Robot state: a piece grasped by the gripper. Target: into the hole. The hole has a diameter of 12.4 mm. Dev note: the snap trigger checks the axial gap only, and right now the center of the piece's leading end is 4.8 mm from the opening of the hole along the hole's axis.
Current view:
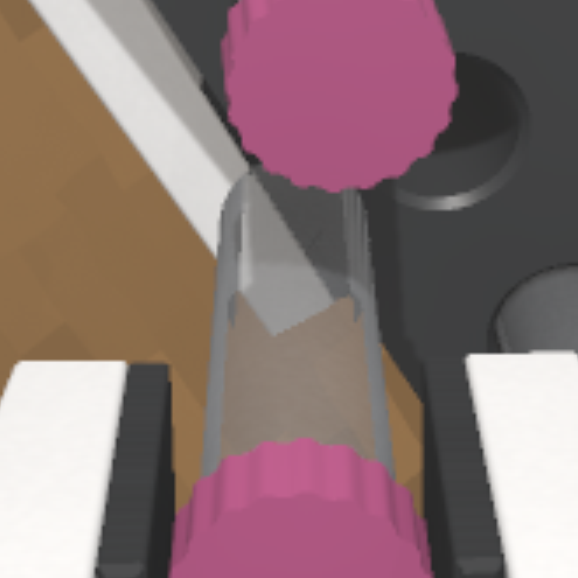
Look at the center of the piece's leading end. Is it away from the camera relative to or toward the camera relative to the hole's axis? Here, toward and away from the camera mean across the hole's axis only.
away
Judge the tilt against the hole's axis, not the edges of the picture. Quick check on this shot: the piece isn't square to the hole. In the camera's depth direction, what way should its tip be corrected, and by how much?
Toward the camera, 9°
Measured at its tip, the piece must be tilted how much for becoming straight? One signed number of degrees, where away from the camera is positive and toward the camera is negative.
-9°
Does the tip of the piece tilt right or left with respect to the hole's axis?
right
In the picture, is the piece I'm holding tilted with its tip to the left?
No
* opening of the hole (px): [443, 132]
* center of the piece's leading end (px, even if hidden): [293, 221]
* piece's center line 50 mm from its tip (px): [298, 539]
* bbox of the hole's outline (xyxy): [365, 61, 521, 201]
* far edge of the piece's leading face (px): [306, 281]
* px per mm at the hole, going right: 12.7
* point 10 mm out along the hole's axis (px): [461, 191]
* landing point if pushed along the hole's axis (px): [288, 192]
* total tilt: 9°
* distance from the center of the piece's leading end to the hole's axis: 13 mm
